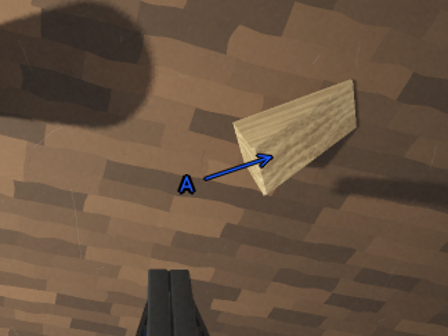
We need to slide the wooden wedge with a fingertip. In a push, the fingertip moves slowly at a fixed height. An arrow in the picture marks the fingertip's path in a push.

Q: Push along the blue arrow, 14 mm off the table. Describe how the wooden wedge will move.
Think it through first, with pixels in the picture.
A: The push goes from (205, 178) to (270, 157).
In the picture, it goes mostly right.
The center of mass is at (285, 138).
The push's line passes below the center of mass.
Pushing right, below the center of mass, turns it counterclockwise.
Answer: It slides, and turns counterclockwise by about 25° (seen from above).
